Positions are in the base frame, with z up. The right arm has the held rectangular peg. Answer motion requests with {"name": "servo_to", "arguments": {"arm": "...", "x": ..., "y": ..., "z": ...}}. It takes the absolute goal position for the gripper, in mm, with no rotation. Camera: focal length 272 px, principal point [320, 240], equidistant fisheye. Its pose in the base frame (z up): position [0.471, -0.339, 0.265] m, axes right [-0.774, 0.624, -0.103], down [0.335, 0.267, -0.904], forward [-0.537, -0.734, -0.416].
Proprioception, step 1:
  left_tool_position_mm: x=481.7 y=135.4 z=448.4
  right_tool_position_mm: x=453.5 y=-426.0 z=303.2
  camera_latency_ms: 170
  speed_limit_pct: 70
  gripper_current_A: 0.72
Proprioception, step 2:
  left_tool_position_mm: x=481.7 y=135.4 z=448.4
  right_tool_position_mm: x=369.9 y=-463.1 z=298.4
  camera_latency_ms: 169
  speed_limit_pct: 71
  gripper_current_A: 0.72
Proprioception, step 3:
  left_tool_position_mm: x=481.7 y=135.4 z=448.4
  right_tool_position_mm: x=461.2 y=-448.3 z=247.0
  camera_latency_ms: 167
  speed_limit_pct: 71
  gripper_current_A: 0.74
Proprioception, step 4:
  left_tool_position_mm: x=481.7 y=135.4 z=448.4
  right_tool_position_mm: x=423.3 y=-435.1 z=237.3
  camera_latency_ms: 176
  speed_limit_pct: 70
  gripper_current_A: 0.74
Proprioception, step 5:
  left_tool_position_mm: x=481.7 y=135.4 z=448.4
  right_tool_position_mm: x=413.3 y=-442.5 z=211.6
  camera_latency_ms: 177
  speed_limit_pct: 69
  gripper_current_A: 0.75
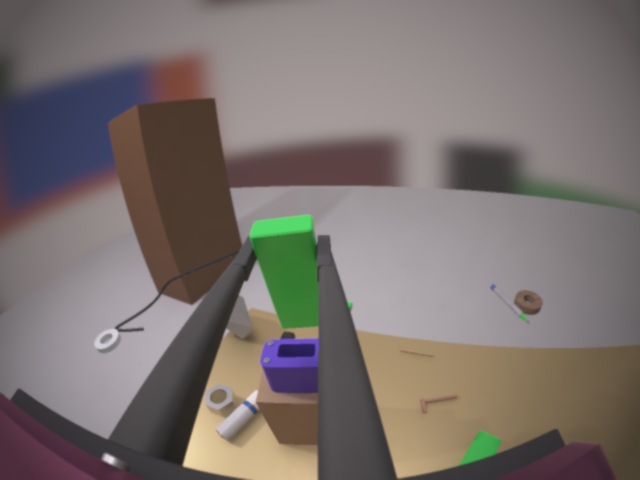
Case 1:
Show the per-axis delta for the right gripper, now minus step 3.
x=-47.9 y=5.8 z=-35.4
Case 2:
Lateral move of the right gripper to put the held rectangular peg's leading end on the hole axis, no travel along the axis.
{"name": "servo_to", "arguments": {"arm": "right", "x": 414.2, "y": -460.8, "z": 211.6}}
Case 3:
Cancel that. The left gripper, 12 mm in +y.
{"name": "servo_to", "arguments": {"arm": "left", "x": 481.7, "y": 147.4, "z": 448.4}}
